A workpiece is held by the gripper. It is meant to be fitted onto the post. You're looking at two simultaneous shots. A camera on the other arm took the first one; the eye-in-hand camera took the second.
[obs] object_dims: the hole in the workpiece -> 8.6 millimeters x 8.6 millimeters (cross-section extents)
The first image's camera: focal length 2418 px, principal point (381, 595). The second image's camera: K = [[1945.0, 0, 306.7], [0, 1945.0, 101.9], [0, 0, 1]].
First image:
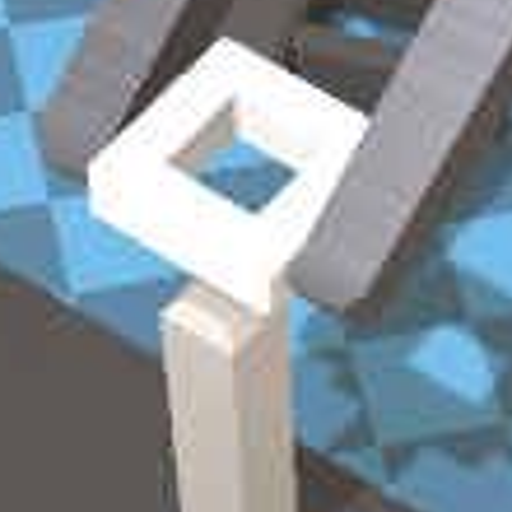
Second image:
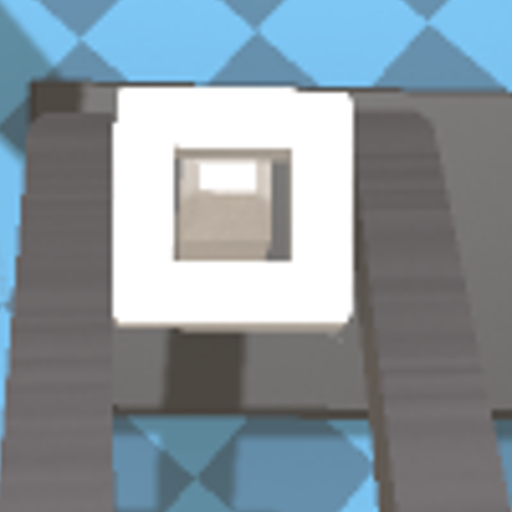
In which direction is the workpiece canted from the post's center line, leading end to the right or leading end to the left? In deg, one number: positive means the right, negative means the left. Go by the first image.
-1

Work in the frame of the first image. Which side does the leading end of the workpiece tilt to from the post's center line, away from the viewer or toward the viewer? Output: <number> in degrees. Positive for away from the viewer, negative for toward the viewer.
1

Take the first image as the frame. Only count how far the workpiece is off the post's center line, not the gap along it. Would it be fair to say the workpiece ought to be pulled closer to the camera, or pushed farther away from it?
pulled

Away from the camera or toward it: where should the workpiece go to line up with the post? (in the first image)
Toward it

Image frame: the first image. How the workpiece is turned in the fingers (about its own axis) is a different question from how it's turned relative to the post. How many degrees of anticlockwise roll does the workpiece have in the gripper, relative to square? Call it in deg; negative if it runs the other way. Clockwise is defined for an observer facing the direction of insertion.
-2
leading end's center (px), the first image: (245, 195)
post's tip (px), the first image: (223, 294)
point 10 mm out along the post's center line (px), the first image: (216, 208)
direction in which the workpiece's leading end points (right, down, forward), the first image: [-0.03, 0.52, 0.85]
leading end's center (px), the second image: (231, 216)
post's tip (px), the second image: (227, 192)
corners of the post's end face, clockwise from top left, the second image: (200, 164), (255, 165), (254, 220), (199, 219)
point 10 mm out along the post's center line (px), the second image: (232, 164)
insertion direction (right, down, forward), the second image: [-0.08, 0.25, 0.97]
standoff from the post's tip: 8 mm
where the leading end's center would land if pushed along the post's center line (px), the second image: (227, 236)
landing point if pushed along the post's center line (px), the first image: (249, 265)
